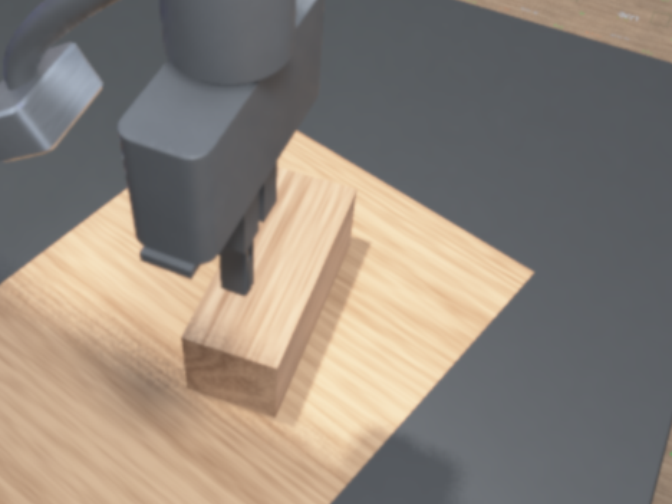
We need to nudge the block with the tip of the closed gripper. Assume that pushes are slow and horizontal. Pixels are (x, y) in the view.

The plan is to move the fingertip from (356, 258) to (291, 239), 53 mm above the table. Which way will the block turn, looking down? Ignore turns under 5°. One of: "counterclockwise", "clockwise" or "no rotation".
counterclockwise
